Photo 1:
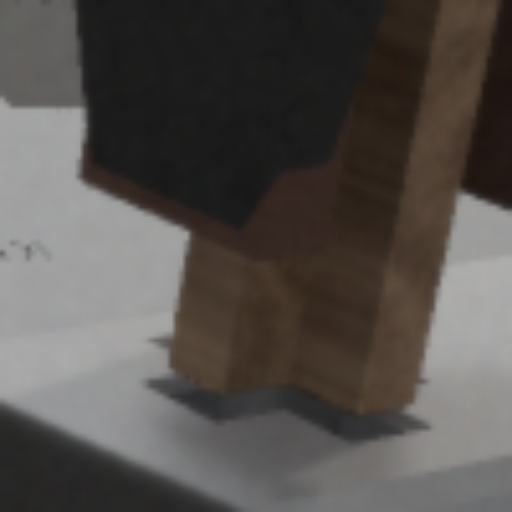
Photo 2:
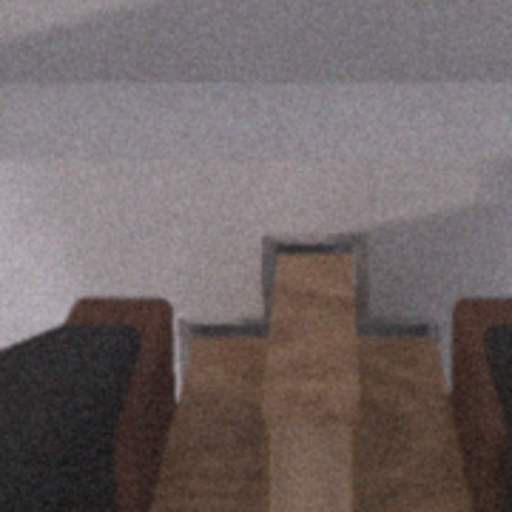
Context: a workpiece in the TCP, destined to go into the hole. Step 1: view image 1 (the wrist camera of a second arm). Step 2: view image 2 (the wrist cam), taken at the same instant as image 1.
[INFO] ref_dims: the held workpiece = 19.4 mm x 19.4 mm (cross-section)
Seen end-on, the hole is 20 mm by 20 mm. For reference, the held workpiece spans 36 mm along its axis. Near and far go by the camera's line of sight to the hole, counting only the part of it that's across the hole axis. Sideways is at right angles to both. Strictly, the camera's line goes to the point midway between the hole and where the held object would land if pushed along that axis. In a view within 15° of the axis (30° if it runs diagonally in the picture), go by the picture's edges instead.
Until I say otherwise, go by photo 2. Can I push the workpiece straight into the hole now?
Yes. It's lined up and straight, so push it straight in.
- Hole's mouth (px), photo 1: (285, 382)
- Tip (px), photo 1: (289, 369)
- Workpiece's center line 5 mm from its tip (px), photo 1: (301, 308)
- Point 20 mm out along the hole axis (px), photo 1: (333, 132)
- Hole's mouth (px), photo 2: (315, 366)
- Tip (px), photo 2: (315, 369)
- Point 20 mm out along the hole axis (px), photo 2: (314, 461)
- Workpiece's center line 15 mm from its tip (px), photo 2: (313, 439)
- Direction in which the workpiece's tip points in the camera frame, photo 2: [0.02, -0.35, 0.94]
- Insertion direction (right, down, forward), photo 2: [0.01, -0.35, 0.94]
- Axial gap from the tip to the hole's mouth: 1 mm
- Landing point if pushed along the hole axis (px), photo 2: (315, 365)
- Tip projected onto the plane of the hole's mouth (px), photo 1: (286, 382)
